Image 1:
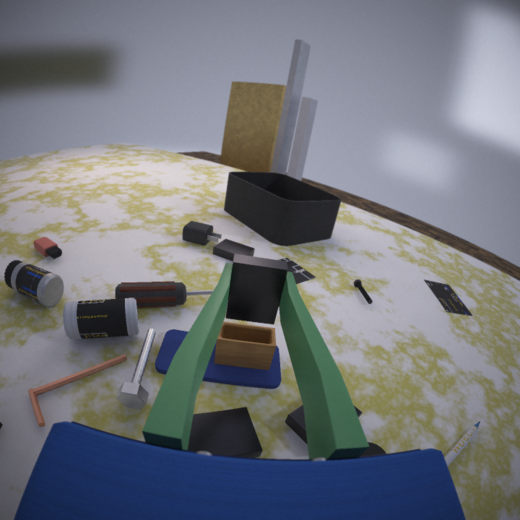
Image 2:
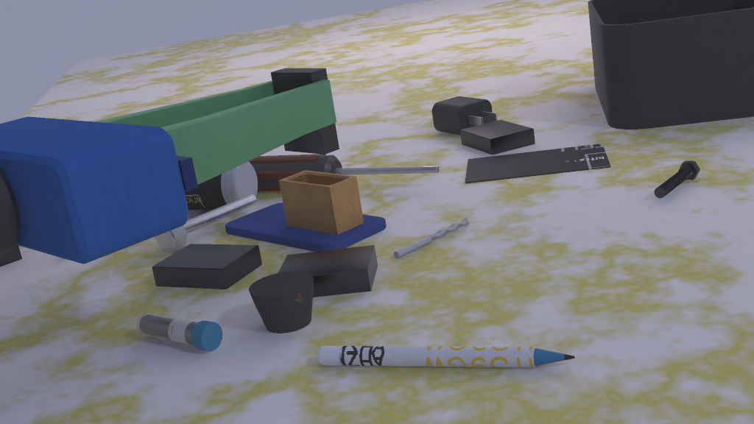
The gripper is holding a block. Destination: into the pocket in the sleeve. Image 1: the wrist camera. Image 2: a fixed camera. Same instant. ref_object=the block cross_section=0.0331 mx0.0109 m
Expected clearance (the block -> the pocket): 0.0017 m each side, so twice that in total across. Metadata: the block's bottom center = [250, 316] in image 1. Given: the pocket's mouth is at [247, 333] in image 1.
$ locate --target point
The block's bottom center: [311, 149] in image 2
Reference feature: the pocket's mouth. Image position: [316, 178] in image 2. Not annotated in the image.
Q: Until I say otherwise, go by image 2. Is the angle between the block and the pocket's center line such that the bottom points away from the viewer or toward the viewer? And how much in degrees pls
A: Toward, 0.1 degrees

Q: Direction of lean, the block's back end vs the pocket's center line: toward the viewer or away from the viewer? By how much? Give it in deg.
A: Away, 0.1 degrees

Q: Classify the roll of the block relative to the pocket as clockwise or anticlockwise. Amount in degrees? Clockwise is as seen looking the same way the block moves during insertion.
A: 0.0 degrees
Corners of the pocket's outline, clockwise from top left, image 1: [222, 323], [271, 329], [272, 343], [220, 336]
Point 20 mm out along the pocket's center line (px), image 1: [251, 312]
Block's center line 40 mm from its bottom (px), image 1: [259, 266]
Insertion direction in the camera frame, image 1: [-0.16, 0.87, 0.47]
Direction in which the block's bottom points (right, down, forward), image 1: [-0.16, 0.87, 0.47]
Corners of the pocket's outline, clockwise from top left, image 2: [285, 179], [304, 171], [349, 177], [329, 184]
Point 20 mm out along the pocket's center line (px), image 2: [310, 142]
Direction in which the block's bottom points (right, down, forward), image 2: [0.15, 0.95, 0.29]
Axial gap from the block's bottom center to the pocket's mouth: 15.9 mm
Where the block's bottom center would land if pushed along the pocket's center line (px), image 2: [316, 178]
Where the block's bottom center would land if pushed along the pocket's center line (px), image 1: [246, 333]
